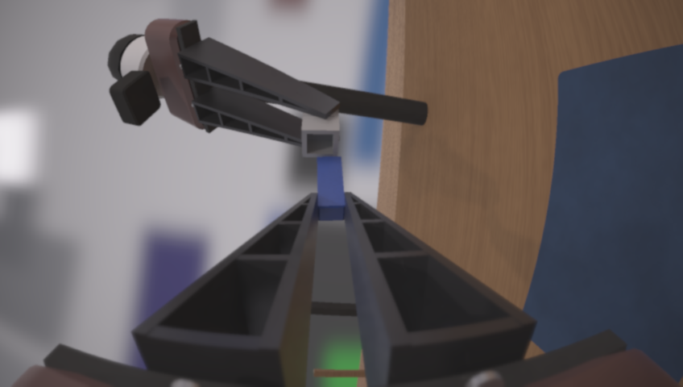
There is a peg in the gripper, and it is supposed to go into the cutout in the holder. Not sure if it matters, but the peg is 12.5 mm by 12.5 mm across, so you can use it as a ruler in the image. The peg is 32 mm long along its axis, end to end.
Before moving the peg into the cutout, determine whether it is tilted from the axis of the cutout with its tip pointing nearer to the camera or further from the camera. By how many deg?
1° nearer

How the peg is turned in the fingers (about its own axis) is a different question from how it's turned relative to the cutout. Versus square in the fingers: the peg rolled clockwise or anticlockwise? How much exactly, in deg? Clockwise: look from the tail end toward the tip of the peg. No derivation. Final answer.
1° clockwise

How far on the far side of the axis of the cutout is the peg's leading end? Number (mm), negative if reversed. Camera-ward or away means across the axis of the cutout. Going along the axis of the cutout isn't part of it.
12.7

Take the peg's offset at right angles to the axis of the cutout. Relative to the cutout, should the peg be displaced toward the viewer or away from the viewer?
Toward the viewer

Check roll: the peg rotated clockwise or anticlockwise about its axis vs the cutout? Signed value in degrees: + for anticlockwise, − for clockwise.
2
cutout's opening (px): x=320, y=144
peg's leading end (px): x=329, y=163
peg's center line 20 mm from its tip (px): x=330, y=193
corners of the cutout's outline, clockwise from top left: x=306, y=133, x=334, y=134, x=332, y=154, x=306, y=153
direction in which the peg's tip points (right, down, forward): [-0.06, -0.80, 0.60]
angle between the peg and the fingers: 41°
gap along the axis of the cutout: 1.5 mm
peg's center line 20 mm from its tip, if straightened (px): x=329, y=192
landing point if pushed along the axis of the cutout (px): x=329, y=161
